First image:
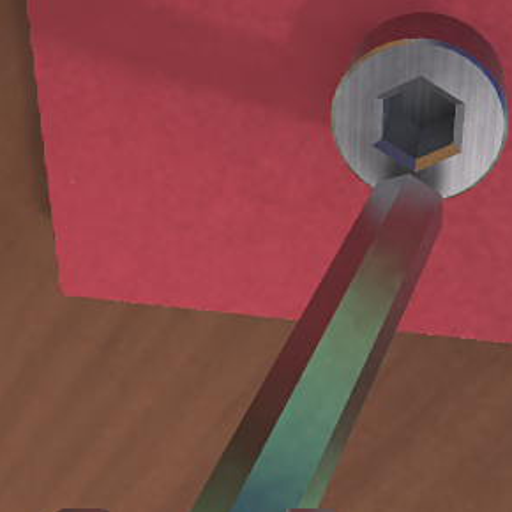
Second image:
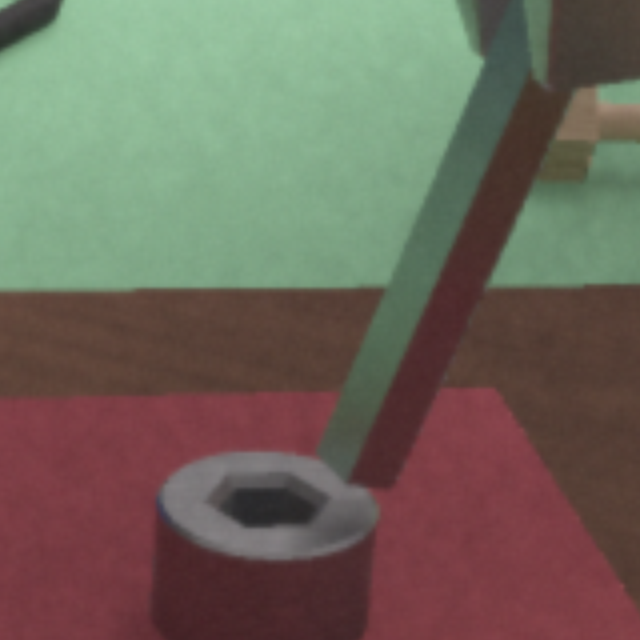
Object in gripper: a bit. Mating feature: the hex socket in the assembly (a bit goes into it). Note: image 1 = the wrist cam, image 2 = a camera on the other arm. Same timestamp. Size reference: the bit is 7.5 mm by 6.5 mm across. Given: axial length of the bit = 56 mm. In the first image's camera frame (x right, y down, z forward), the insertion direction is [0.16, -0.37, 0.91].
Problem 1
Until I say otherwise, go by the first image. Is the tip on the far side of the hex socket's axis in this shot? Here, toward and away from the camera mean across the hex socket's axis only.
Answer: Yes
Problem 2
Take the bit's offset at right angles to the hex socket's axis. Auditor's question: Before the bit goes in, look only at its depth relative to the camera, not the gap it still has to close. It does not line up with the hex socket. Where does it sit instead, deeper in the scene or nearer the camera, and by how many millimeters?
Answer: Deeper in the scene, 6.8 mm
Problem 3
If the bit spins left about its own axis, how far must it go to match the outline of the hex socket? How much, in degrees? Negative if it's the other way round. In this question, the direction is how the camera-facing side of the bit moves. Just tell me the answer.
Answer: -1.4
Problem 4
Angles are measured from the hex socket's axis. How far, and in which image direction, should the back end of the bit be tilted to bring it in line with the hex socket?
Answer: 11.4° to the right
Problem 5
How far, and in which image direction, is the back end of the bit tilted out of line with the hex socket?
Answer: 11.4° to the left
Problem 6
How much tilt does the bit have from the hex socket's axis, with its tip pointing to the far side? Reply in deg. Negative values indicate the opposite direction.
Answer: -14.0
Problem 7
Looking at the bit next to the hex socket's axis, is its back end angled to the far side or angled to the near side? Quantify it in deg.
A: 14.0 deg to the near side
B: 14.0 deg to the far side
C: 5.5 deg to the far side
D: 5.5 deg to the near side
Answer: B
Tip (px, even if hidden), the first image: (410, 201)
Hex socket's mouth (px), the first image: (417, 125)
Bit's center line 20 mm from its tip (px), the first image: (333, 354)
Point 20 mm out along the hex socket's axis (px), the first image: (399, 223)
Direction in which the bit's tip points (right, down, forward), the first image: [0.37, -0.54, 0.76]
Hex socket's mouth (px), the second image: (268, 499)
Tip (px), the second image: (358, 464)
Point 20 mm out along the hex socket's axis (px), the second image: (286, 257)
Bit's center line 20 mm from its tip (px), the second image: (451, 256)
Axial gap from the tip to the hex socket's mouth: 2.8 mm
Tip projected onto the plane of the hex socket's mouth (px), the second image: (355, 496)
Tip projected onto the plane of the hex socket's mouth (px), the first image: (413, 189)
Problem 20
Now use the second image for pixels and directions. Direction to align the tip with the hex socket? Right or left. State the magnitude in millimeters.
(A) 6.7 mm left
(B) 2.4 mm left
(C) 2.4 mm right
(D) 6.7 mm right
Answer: A
